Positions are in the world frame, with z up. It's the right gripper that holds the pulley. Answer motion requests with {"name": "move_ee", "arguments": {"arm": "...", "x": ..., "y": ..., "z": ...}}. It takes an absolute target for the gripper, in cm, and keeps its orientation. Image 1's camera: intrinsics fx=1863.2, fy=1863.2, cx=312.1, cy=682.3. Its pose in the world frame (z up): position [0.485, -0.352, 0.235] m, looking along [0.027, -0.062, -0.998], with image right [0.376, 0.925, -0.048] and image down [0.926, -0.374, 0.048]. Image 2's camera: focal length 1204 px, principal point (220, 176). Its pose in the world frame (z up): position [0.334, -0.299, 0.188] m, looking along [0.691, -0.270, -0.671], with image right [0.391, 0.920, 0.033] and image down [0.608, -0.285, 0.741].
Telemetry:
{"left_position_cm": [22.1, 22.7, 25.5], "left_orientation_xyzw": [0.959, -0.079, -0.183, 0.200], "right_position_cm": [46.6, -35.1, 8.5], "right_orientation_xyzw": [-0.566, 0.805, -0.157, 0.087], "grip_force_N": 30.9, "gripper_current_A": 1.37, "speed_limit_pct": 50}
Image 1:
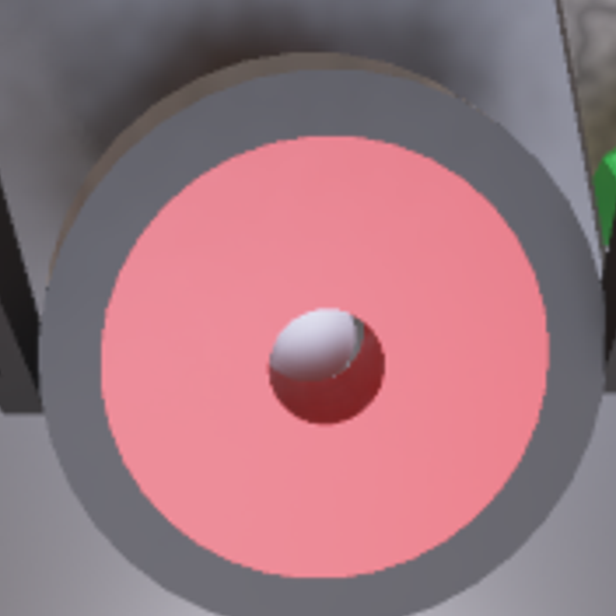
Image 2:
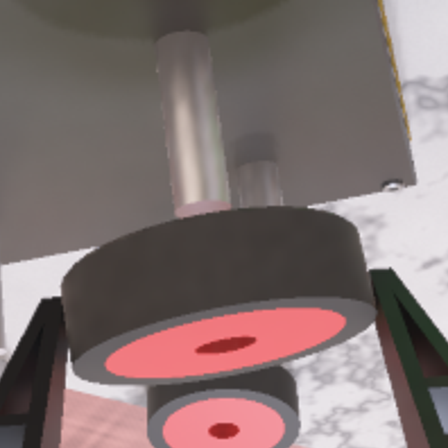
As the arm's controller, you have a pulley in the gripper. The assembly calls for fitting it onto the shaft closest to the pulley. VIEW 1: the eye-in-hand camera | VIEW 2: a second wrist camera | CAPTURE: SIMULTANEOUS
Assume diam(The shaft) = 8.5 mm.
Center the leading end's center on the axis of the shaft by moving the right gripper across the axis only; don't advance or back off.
{"name": "move_ee", "arguments": {"arm": "right", "x": 46.8, "y": -35.2, "z": 8.4}}
